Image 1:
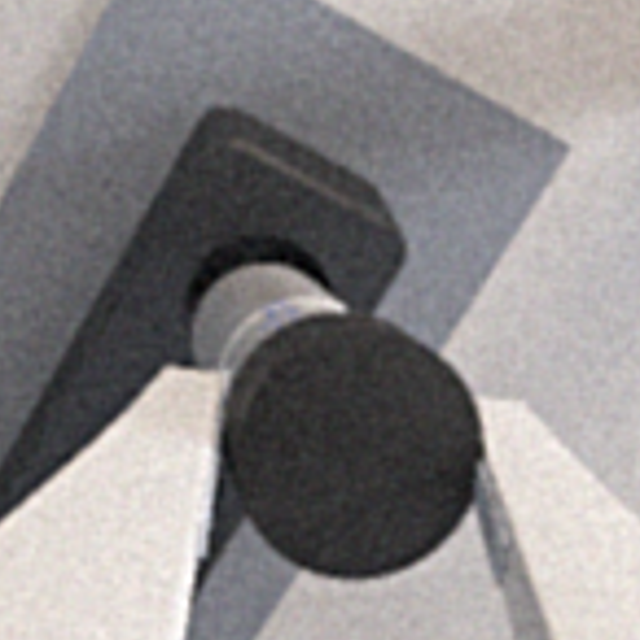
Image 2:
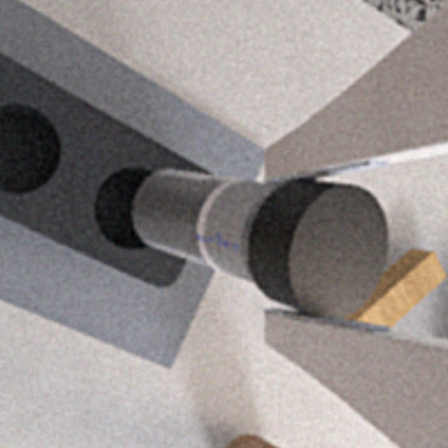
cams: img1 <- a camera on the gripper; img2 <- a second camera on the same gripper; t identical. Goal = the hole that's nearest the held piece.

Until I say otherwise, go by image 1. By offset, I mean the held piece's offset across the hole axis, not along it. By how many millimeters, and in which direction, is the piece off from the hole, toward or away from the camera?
2 mm toward the camera

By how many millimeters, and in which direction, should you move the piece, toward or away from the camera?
2 mm away from the camera

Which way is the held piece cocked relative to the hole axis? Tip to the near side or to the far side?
far side

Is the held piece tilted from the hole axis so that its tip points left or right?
left

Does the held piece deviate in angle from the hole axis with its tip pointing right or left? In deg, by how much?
8° left
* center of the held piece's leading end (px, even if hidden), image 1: (262, 334)
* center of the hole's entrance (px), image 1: (258, 304)
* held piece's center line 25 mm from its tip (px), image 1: (294, 373)
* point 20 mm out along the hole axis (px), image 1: (264, 351)
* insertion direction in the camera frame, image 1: [-0.06, -0.25, 0.97]
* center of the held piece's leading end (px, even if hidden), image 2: (166, 209)
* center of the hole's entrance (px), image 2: (134, 208)
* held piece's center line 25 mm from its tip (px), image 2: (223, 223)
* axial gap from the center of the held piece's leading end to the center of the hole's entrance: 1.9 cm
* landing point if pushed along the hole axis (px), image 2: (141, 207)
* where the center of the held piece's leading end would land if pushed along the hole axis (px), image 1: (256, 291)
